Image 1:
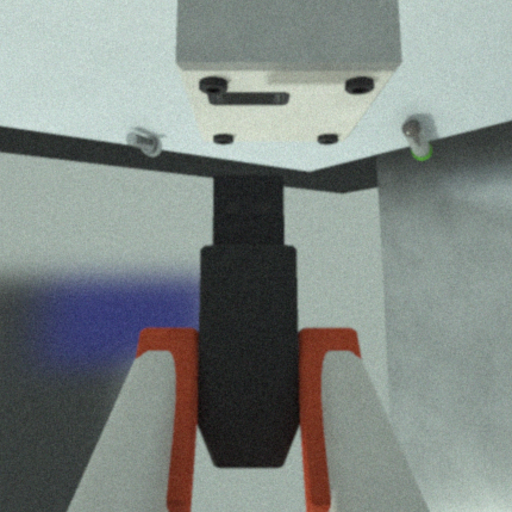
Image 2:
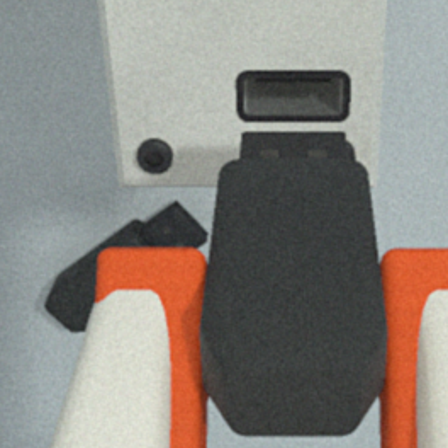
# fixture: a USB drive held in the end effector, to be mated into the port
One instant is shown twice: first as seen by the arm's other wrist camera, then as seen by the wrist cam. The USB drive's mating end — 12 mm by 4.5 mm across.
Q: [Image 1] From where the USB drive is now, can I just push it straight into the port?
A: Yes. It's lined up and straight, so push it straight in.

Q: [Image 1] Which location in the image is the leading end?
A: [248, 176]

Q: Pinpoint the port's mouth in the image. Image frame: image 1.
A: [248, 98]

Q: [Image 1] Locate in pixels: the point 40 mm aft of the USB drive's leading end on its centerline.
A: [248, 425]

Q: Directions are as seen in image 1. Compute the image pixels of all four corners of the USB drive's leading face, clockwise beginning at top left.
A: [213, 174], [283, 174], [282, 179], [215, 179]

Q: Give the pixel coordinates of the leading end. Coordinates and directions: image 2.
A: [293, 148]

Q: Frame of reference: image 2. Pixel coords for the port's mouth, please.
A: [293, 96]

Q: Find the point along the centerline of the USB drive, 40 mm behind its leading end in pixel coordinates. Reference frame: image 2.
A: [293, 365]

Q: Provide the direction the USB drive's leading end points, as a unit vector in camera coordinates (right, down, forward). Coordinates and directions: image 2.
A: [0.00, -0.60, 0.80]

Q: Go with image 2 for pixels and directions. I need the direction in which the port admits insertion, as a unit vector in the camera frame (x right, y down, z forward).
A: [0.00, -0.60, 0.80]

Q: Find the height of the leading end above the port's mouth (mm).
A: 14.3 mm

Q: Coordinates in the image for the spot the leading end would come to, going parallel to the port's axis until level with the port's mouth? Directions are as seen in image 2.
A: [293, 96]

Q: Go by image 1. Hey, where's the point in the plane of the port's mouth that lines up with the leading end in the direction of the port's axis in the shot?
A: [248, 98]

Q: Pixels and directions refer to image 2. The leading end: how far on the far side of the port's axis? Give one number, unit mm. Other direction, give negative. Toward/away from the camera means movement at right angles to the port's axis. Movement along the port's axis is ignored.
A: 0.0
